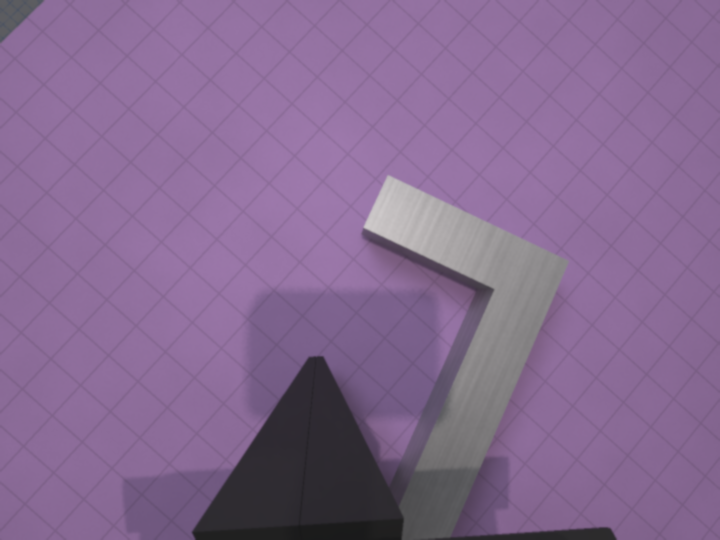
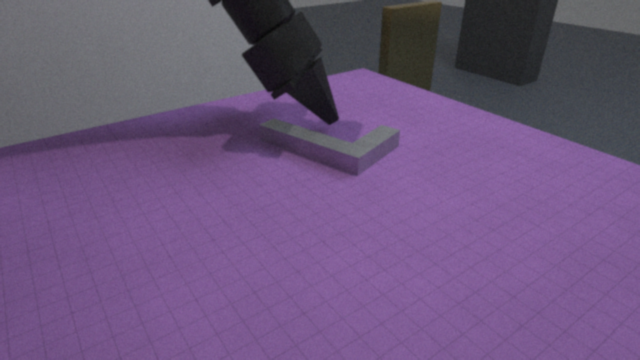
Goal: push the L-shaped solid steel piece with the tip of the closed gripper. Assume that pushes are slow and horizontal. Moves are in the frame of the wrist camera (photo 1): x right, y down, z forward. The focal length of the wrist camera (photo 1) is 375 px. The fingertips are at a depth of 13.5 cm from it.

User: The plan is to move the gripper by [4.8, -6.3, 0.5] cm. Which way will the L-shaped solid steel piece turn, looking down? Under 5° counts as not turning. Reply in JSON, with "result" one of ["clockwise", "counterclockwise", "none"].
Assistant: {"result": "clockwise"}

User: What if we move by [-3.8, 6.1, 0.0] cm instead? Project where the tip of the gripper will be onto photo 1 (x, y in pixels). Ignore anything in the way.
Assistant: [212, 535]

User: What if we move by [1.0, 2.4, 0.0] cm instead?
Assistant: [344, 433]
